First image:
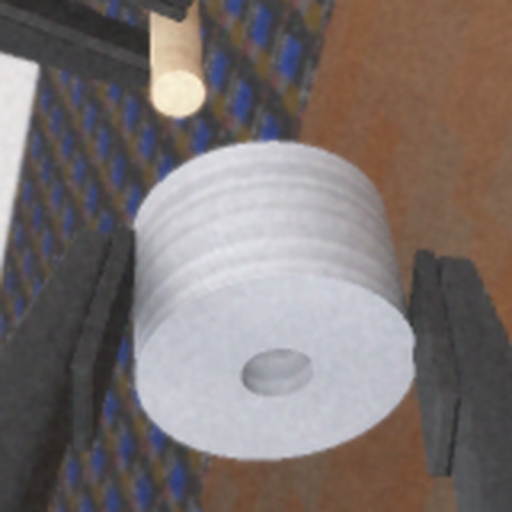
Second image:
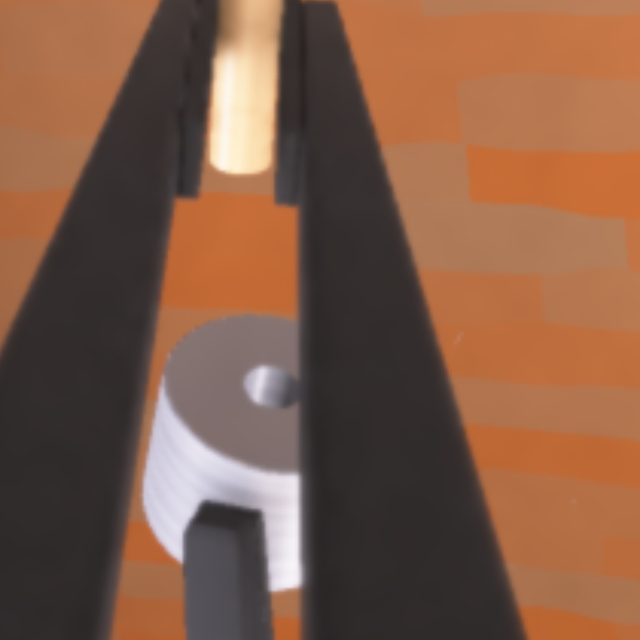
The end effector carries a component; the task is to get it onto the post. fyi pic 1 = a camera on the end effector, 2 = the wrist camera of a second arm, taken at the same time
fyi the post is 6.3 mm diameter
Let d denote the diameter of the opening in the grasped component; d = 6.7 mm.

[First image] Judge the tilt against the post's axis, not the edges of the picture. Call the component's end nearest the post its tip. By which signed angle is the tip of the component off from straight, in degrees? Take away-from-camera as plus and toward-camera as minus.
-8°

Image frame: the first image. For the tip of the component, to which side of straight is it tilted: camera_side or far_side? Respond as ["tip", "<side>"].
["tip", "camera_side"]

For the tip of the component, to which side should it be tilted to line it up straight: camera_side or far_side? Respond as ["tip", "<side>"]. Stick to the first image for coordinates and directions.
["tip", "far_side"]

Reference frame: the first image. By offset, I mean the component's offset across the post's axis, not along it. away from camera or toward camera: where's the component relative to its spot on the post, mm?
toward camera, 1.8 mm

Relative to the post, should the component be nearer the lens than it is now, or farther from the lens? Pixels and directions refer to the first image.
Farther

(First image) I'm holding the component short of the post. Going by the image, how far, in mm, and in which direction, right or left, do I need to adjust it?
7.7 mm, left

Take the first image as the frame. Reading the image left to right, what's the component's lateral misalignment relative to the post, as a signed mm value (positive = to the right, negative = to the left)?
+7.7 mm
